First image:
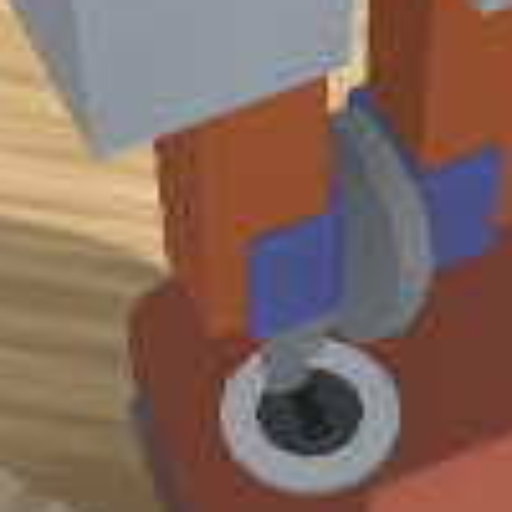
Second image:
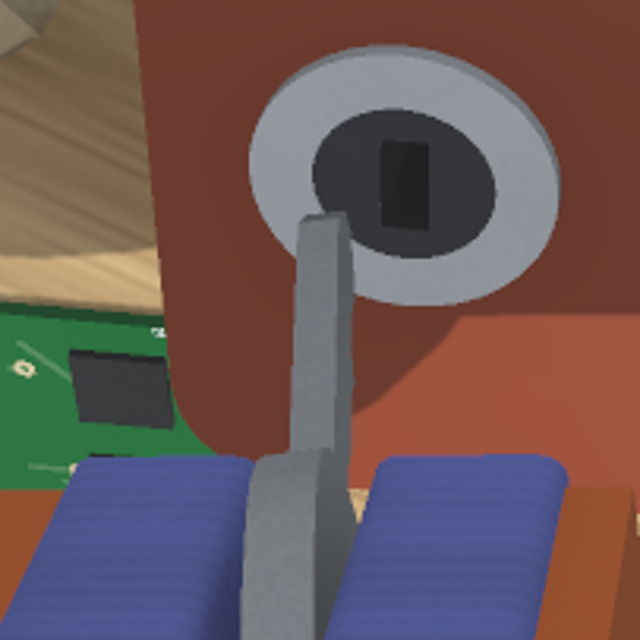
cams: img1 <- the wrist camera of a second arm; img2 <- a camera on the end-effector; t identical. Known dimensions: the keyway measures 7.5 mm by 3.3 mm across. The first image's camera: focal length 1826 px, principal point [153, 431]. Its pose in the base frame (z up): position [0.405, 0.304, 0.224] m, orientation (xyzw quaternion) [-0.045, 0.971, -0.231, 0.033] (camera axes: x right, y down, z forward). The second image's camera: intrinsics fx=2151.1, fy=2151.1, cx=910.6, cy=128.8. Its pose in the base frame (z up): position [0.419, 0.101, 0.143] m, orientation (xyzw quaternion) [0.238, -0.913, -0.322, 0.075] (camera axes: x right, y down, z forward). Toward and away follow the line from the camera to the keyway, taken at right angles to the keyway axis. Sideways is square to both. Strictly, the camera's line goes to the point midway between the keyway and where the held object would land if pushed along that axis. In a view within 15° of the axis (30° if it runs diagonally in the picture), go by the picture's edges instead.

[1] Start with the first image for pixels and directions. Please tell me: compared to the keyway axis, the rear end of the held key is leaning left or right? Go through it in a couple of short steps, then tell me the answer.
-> Tip at [276, 383]
30 mm back along its center line: [343, 248]
If it were straight, that would be at [273, 223]
The difference has a component of 69.8 px right
At about 9.77 px/mm, that's 69.8 / 9.77 = 7.1 mm
Its rear end leans asin(7.1 / 30) = 14° that way, so its tip points left
=> Right

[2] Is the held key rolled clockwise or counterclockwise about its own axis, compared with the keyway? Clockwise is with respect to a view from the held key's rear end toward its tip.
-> Counterclockwise

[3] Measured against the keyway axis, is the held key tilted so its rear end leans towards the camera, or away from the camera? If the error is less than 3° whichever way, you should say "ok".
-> Towards
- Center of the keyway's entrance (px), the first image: [309, 411]
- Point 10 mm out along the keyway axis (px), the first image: [310, 365]
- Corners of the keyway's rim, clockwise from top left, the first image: [286, 390], [312, 383], [333, 433], [306, 440]
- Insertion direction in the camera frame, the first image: [0.07, 0.52, 0.85]
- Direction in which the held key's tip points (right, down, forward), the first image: [-0.17, 0.44, 0.88]
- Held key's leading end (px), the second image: [328, 223]
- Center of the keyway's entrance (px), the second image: [404, 185]
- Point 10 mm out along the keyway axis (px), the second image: [373, 273]
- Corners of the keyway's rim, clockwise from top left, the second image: [379, 138], [428, 143], [429, 231], [381, 226]
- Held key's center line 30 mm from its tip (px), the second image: [319, 601]
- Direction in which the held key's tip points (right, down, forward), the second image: [-0.17, -0.68, 0.71]
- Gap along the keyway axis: 6.5 mm
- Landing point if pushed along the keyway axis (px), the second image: [350, 167]
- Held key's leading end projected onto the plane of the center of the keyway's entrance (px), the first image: [277, 412]
